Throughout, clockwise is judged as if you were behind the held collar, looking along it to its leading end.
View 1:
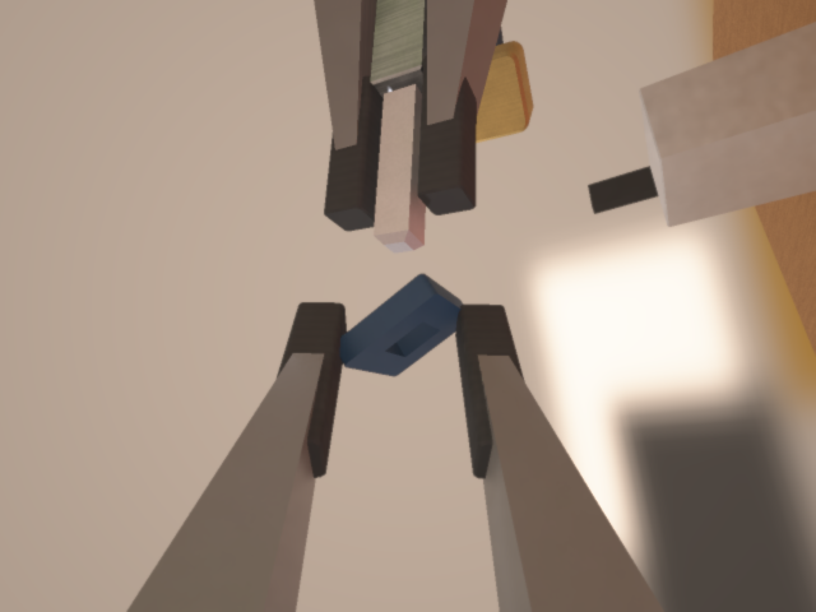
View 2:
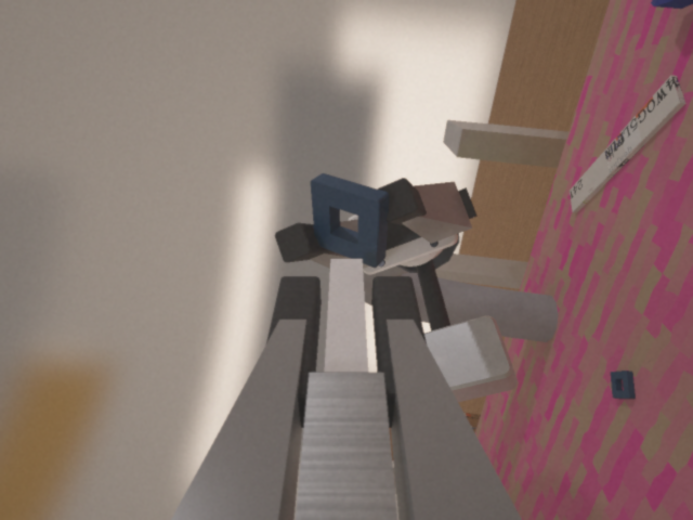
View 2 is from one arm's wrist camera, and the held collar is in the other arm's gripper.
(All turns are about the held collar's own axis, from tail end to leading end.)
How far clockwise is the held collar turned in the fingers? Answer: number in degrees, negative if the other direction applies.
-30
